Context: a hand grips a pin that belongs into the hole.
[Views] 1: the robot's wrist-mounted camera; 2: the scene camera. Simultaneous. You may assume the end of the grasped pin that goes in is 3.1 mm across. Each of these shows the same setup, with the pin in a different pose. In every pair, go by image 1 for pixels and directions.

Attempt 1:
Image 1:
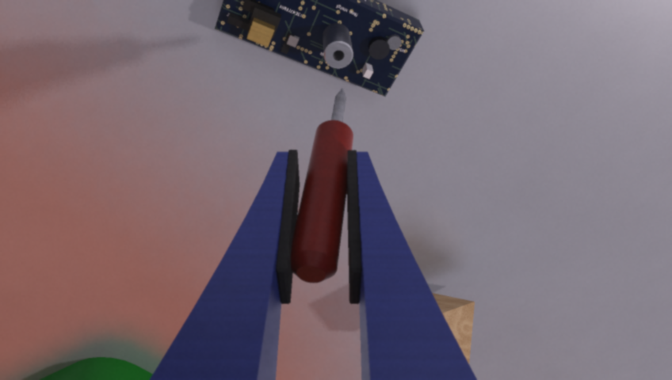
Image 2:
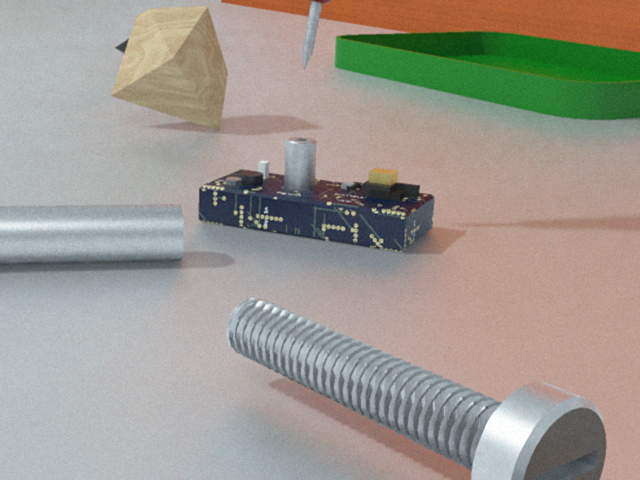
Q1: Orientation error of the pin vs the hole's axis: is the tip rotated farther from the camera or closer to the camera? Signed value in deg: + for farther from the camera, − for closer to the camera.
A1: -2.6
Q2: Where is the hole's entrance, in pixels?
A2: [338, 55]

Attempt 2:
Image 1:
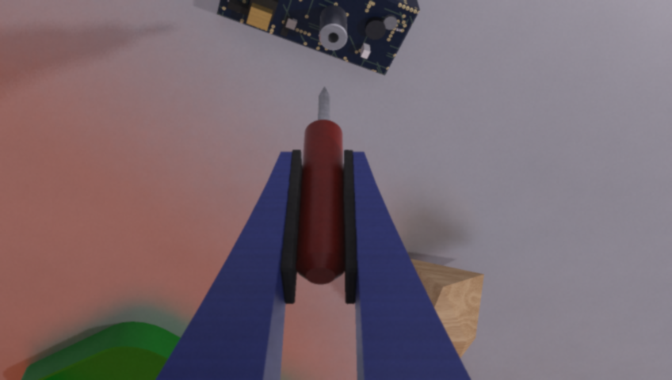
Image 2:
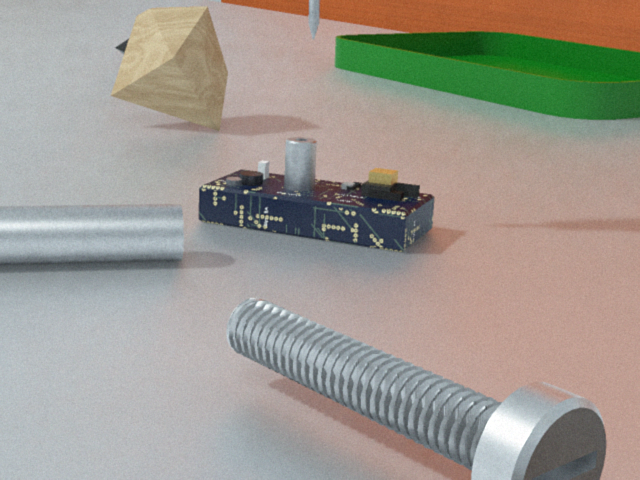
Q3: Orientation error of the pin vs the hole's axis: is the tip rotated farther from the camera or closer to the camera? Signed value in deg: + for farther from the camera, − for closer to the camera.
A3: -1.0
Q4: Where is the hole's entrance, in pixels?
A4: [333, 37]

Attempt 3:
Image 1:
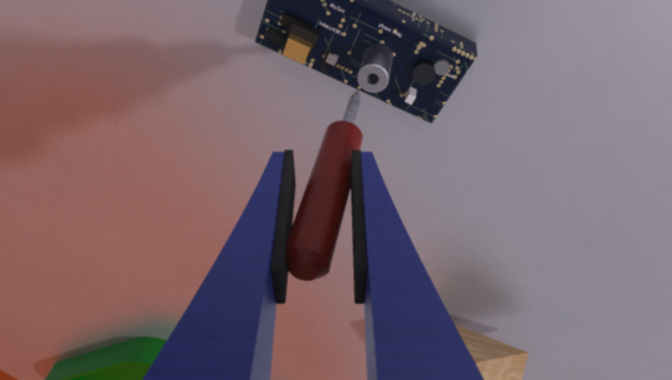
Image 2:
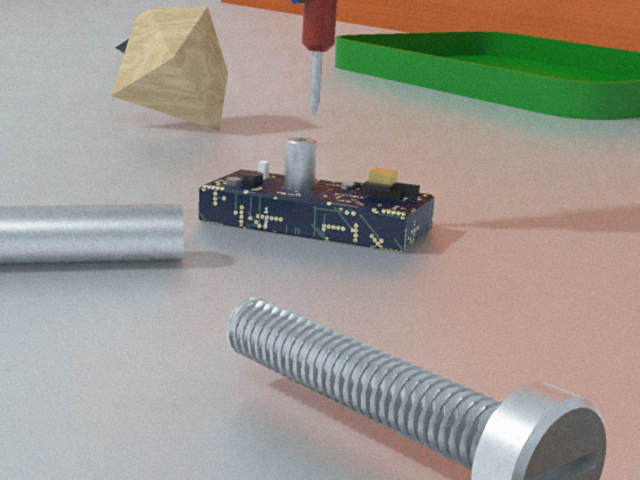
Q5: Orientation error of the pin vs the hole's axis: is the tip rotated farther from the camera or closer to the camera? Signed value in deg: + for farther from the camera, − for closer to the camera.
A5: -2.8
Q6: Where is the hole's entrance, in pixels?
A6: [372, 79]

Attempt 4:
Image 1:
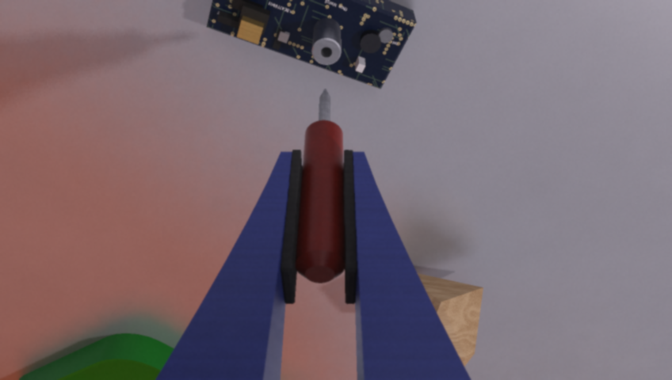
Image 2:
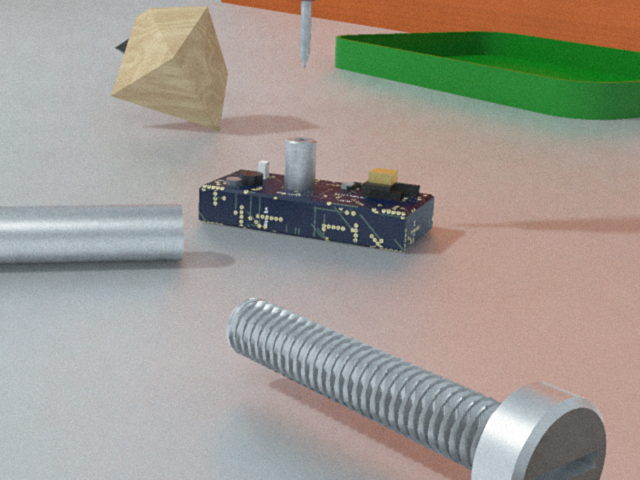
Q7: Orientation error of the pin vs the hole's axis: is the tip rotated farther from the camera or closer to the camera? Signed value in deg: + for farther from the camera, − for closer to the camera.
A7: 0.0
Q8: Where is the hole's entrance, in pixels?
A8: [326, 52]

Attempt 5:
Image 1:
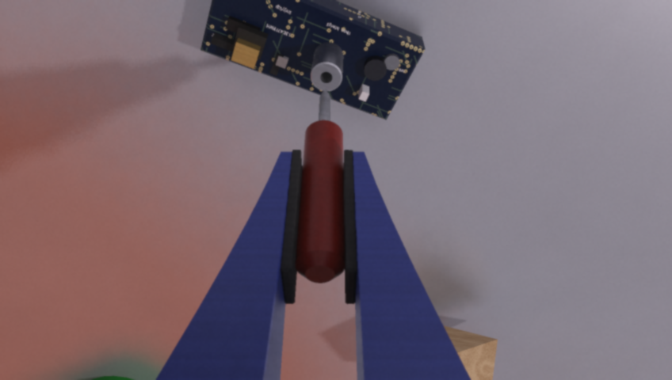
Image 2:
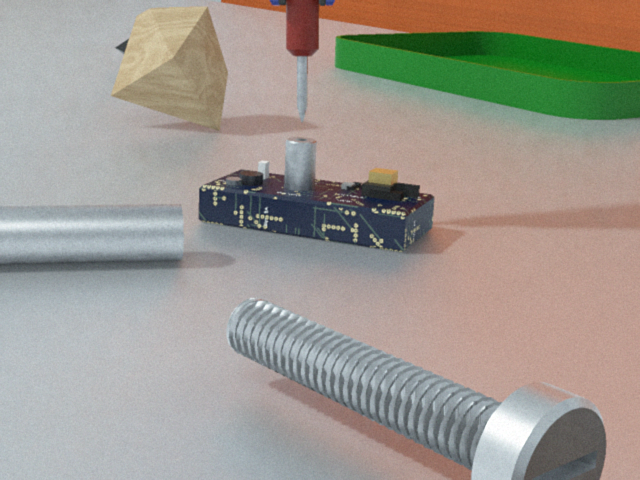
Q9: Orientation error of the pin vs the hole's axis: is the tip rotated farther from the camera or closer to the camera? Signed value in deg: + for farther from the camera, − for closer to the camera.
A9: -4.4
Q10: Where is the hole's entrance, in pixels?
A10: [326, 77]
